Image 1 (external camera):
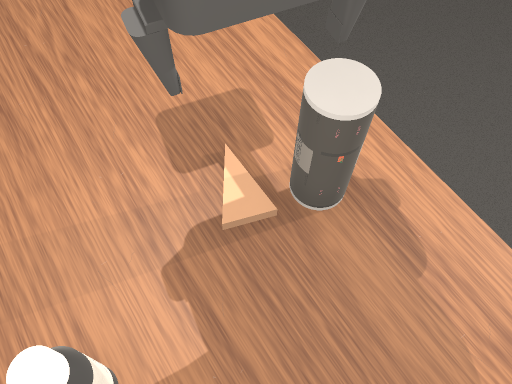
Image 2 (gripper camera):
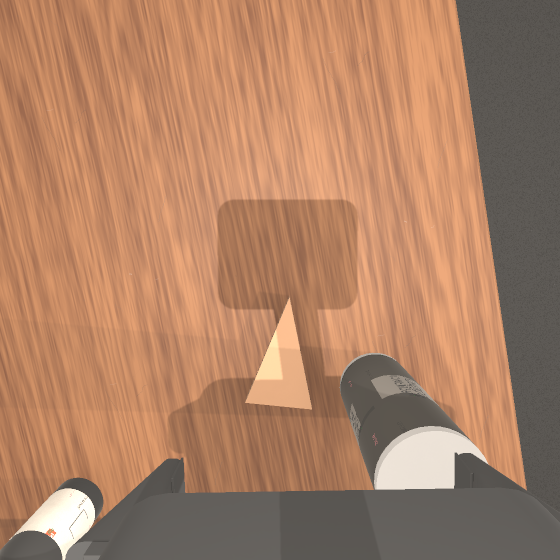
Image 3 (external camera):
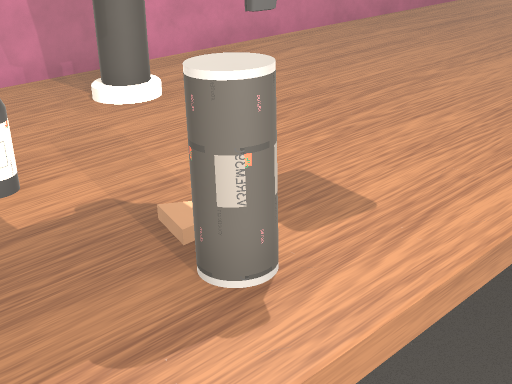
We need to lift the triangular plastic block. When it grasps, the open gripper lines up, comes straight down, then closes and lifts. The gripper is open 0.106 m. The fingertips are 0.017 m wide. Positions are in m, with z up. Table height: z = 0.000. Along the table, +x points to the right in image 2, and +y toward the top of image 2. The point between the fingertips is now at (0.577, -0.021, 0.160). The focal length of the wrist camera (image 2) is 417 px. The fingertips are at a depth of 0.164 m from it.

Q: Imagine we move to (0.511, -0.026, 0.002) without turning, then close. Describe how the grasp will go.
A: A finger hits the triangular plastic block on the way in.

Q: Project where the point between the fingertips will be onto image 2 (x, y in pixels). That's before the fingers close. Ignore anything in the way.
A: (217, 367)
